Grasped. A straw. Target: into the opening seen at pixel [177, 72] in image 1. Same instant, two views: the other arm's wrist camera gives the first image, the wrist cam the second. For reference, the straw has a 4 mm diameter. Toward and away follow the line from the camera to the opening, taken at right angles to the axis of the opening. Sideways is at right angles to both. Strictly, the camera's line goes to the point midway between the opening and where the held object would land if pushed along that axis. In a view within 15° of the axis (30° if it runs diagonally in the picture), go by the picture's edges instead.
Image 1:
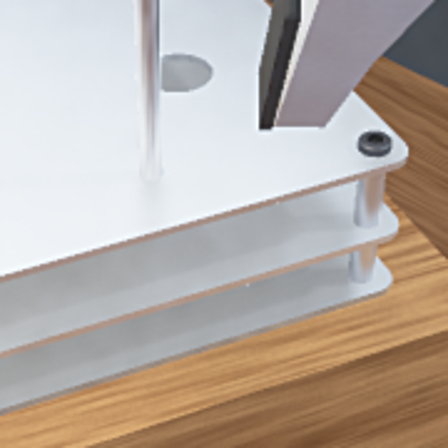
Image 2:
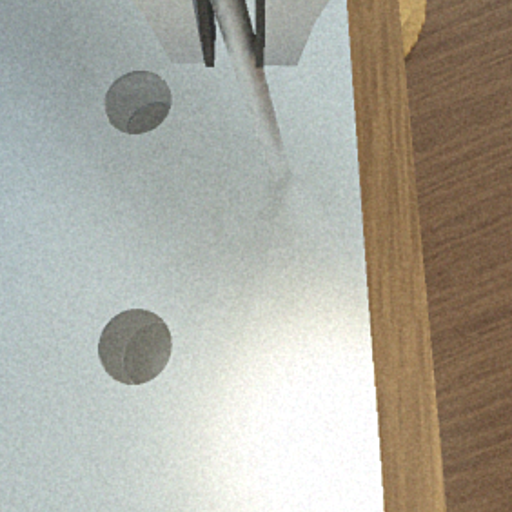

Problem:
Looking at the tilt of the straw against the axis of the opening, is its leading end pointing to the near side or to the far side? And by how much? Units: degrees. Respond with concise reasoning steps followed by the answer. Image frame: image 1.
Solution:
If it were straight, the straw would be seen about 53° from end-on
It's seen about 53° from end-on
Its top leans 53 - 53 = 0°
Final answer: 0°

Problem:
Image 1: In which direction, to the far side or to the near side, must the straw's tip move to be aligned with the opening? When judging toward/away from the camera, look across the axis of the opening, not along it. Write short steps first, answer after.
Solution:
Image 1: leading end at (151, 174), opening at (177, 72)
Image 2: leading end at (280, 174), opening at (137, 101)
Let g be the gap along the axis, d the offset away from image 1's camera, and s the offset to the right in image 1
s ≈ -5.2 mm
In image 1 it looks -17.4 mm out along the axis: 0.84 g + 0.54 d + 0.01 s = -17.4
In image 2 it looks 15.4 mm across the axis (right is positive): -0.6 d + 0.8 s = 15.4
Solving: g = 0.3 mm, d = -32.6 mm
Final answer: Far side
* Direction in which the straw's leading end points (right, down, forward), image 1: [0.04, 0.75, 0.66]
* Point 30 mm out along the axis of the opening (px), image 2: (93, 33)
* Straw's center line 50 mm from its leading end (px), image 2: (246, 62)
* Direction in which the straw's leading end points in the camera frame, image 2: [0.12, 0.31, 0.94]
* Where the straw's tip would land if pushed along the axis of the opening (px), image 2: (280, 174)
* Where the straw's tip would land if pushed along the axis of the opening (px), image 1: (151, 174)
